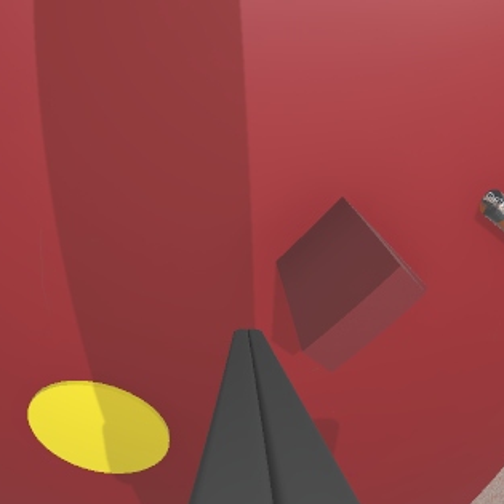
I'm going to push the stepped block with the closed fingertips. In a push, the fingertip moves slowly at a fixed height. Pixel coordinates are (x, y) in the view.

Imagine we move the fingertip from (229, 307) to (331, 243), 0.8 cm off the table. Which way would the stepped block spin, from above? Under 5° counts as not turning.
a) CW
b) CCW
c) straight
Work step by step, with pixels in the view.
In the view, it goes mostly right.
The center of mass is at (350, 279). Projected to the push's height, it's at (340, 262).
The push's line passes above the center of mass.
Pushing right, above the center of mass, turns it clockwise.
Answer: a
